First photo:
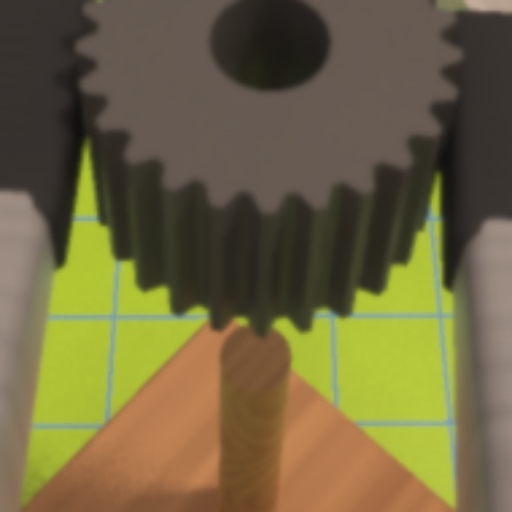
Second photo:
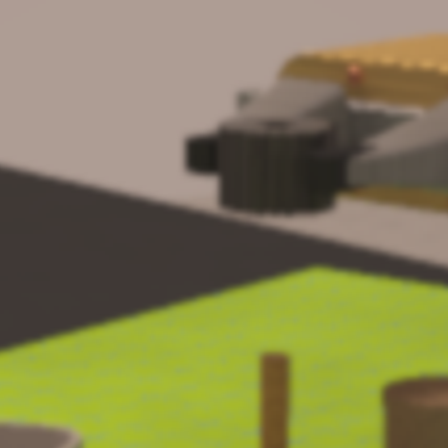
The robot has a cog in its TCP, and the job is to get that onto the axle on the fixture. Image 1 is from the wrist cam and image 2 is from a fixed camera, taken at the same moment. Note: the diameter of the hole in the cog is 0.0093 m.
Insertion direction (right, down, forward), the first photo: [-0.05, 0.65, 0.75]
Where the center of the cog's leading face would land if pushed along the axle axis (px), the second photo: (275, 355)
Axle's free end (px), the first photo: (255, 357)
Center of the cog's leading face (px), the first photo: (263, 177)
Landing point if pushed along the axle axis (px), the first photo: (253, 357)
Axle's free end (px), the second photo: (274, 355)
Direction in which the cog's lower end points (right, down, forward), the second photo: [0.00, 0.98, 0.22]
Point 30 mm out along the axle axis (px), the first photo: (263, 220)
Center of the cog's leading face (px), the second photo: (276, 206)
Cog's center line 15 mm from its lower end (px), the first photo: (268, 81)
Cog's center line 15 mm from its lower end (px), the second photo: (277, 146)

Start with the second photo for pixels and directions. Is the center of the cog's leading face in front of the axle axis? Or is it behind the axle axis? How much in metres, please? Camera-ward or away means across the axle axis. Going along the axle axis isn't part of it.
0.000 m

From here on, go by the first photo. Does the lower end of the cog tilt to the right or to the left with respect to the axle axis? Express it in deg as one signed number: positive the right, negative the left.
0
